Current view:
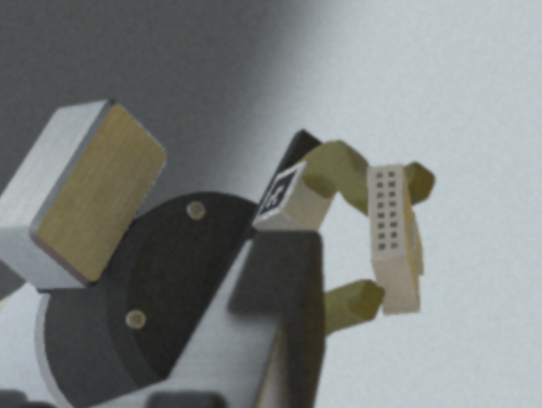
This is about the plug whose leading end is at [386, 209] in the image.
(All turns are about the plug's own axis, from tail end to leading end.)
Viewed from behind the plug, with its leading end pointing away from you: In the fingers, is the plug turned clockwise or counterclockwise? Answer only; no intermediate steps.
clockwise

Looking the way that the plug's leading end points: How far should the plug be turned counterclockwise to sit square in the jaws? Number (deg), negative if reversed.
24

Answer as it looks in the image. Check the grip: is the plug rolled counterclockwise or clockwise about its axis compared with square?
counterclockwise

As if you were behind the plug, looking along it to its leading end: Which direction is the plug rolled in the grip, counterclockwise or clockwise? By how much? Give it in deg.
24 degrees clockwise
